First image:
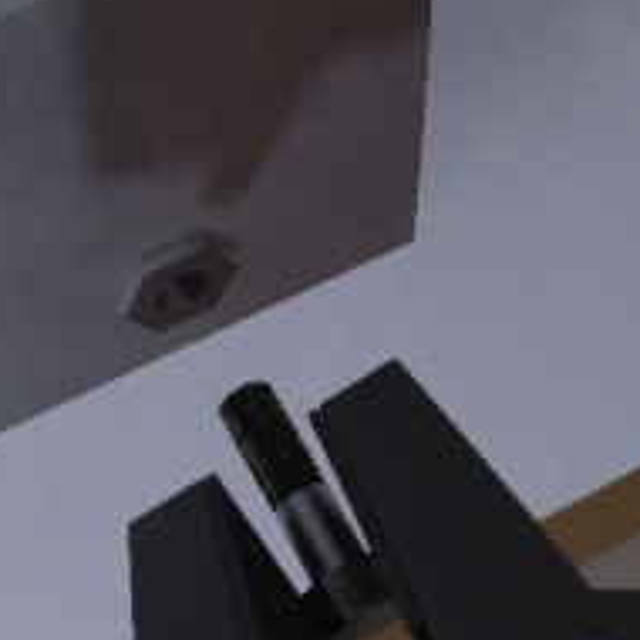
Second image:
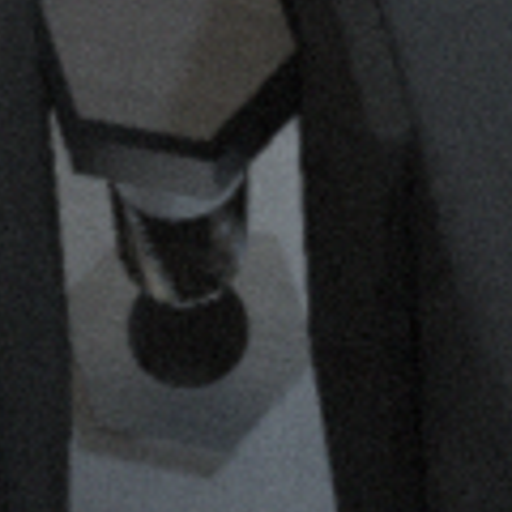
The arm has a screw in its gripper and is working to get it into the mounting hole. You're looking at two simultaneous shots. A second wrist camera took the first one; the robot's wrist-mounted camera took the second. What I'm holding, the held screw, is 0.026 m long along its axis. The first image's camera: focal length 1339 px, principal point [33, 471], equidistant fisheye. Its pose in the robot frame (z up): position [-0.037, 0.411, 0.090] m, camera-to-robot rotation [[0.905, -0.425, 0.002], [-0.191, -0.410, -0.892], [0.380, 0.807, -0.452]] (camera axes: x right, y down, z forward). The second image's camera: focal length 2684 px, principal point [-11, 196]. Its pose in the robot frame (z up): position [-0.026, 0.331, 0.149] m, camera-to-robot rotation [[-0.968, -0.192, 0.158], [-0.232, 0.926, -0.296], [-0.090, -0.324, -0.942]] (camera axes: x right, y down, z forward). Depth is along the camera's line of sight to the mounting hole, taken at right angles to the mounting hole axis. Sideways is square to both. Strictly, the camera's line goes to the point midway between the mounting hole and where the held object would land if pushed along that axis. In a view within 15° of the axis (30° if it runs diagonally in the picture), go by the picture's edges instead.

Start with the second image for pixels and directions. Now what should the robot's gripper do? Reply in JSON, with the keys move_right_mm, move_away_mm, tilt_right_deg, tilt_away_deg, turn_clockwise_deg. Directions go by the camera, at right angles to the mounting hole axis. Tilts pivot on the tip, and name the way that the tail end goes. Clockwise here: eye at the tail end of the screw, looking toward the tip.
{"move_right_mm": 0.0, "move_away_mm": 0.0, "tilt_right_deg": 0, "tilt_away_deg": 0, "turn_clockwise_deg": 0}
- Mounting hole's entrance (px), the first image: [182, 291]
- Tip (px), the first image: [243, 398]
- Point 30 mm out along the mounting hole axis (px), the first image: [321, 536]
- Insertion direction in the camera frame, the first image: [-0.38, -0.81, 0.45]
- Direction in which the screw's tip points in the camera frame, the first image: [-0.38, -0.81, 0.45]
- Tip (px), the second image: [182, 244]
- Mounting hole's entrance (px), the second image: [188, 329]
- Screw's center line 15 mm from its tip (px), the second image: [174, 128]
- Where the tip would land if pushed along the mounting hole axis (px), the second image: [188, 329]
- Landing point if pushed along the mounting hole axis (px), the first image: [181, 291]
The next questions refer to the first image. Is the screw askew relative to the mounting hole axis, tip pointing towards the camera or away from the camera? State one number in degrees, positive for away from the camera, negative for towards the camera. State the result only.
0
